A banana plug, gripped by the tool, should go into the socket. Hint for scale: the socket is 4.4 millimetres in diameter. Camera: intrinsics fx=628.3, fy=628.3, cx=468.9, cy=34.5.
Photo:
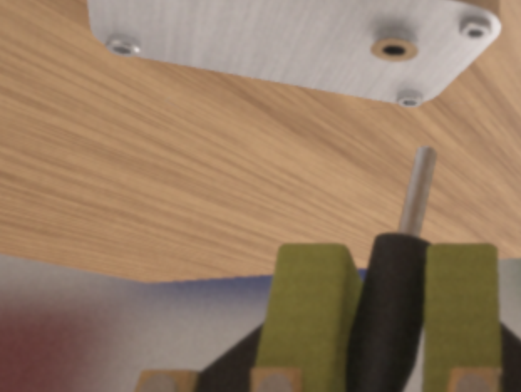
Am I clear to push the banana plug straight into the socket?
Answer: No. Swing the banana plug's rear end 9.9° to the right and 7.3° away from the viewer, pivoting on its tip. Move the banana plug 7.0 mm to the left and 9.2 mm toward the viewer. Then guide it straight in.
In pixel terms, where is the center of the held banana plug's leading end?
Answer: [427, 149]
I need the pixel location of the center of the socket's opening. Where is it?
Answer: [394, 50]
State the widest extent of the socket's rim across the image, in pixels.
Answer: 24 px
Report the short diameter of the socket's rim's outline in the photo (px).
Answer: 11 px
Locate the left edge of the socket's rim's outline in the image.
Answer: [382, 49]
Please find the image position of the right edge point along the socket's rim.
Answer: [406, 51]
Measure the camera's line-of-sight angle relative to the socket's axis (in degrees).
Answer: 61.7°
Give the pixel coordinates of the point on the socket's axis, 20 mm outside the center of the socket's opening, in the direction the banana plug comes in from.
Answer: [387, 155]
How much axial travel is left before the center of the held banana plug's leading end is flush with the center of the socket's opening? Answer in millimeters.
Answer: 15.4 mm
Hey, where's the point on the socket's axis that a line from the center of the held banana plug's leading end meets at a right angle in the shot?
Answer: [388, 129]
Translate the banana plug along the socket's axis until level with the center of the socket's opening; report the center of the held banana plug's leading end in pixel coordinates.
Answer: [430, 74]
